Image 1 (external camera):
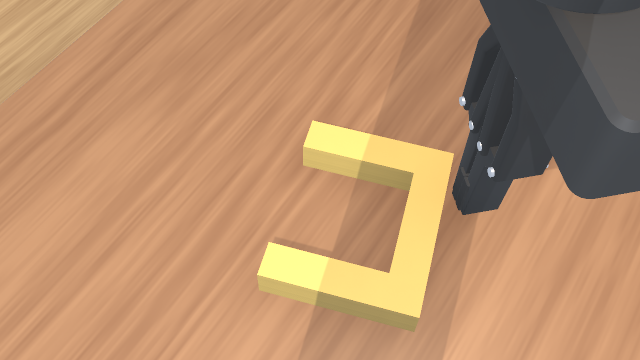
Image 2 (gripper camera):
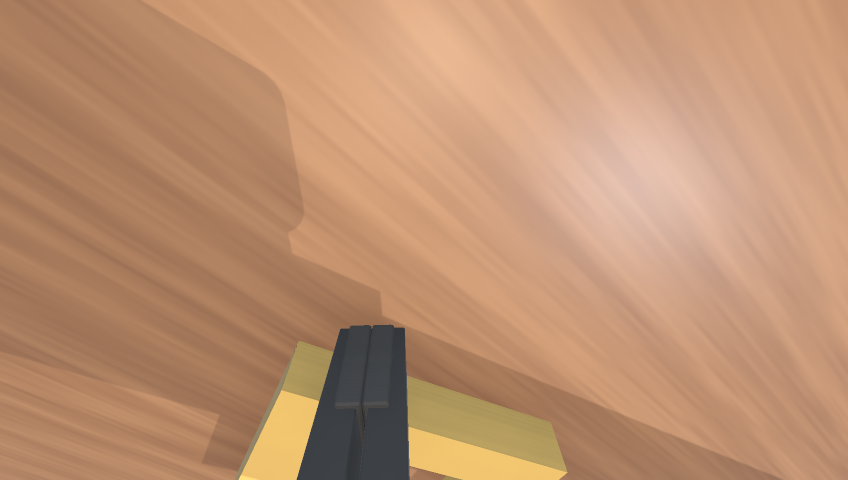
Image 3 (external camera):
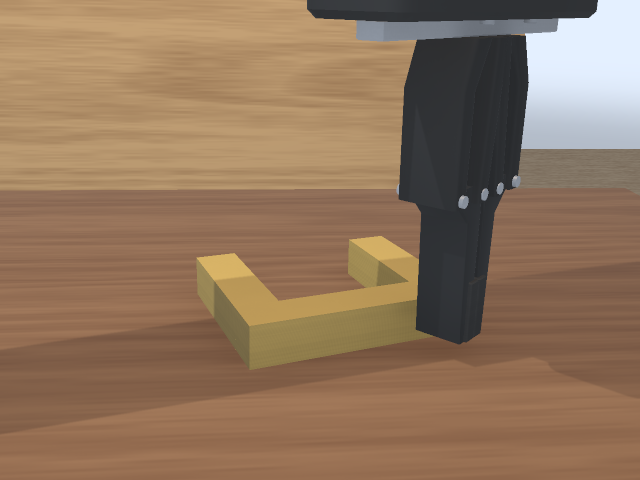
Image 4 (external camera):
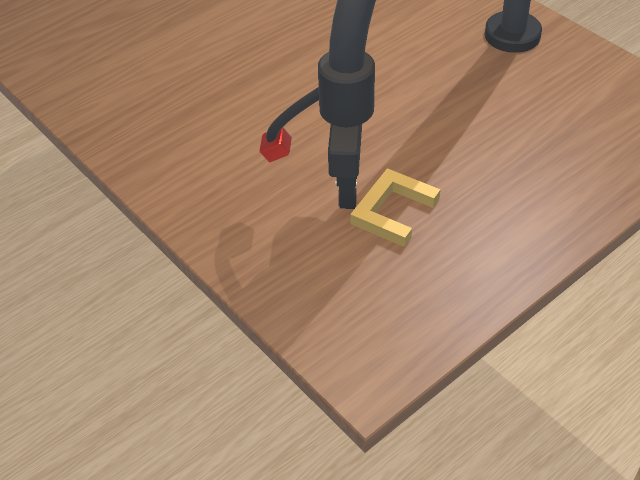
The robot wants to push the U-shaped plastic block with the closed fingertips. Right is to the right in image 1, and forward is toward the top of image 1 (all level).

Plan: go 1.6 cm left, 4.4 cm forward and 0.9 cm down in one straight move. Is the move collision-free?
No.
